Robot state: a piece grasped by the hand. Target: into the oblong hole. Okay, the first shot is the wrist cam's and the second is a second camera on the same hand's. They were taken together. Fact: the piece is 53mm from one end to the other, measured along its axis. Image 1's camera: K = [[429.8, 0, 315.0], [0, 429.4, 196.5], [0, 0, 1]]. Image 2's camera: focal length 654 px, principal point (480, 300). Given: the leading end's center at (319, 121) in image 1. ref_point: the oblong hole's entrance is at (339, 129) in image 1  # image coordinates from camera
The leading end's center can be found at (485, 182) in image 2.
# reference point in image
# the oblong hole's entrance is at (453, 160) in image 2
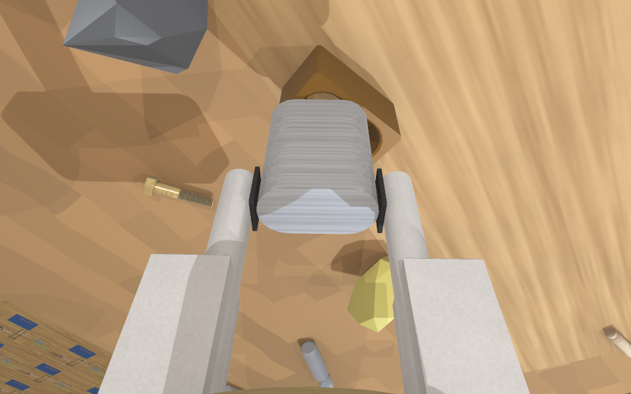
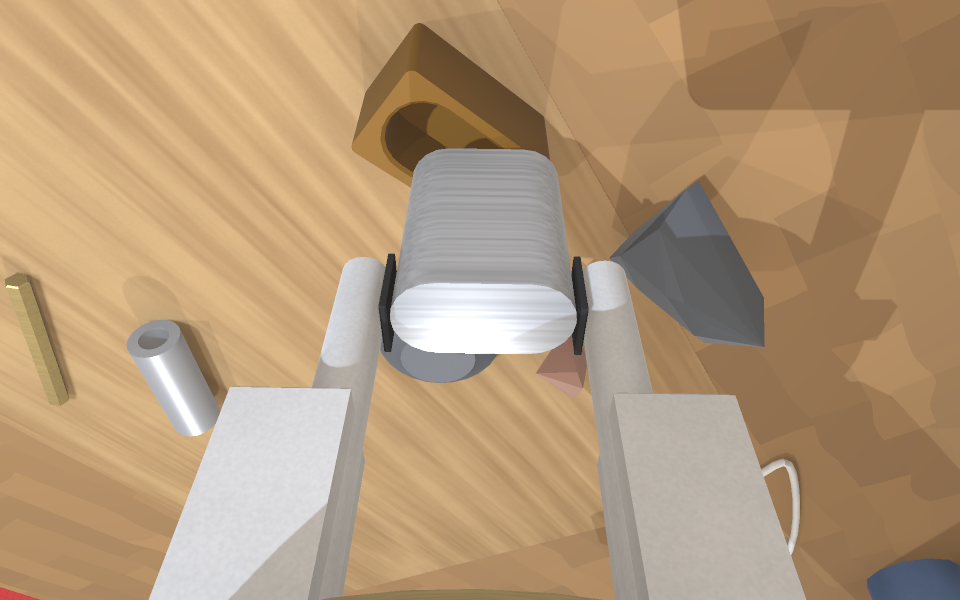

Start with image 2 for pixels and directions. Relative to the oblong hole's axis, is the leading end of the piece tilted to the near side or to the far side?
Far side

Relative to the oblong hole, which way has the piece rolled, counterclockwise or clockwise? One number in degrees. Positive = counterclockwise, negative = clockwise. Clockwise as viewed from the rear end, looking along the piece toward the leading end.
38

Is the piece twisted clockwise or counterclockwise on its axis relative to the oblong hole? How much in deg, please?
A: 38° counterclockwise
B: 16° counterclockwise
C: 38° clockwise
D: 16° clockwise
A

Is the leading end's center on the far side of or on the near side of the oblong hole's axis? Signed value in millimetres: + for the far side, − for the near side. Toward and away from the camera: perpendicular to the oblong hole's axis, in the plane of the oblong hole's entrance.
5

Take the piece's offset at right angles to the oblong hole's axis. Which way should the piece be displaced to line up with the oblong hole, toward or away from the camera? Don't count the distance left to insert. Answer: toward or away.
toward

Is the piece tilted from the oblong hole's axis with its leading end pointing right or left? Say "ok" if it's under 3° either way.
ok
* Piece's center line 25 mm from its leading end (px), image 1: (318, 158)
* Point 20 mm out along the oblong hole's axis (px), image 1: (340, 156)
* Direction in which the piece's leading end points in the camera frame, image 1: [0.01, -0.68, 0.74]
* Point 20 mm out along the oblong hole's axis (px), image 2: (450, 206)
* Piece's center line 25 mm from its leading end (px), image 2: (484, 239)
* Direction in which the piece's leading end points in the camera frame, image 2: [0.01, -0.68, 0.74]
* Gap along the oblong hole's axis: 3 mm
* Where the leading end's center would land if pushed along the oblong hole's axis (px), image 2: (485, 176)
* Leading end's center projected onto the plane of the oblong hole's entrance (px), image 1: (319, 118)

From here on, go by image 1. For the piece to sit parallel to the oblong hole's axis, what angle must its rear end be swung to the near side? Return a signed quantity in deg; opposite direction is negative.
2

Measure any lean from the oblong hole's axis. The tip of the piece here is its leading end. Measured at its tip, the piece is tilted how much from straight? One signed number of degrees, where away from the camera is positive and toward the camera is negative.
-2°
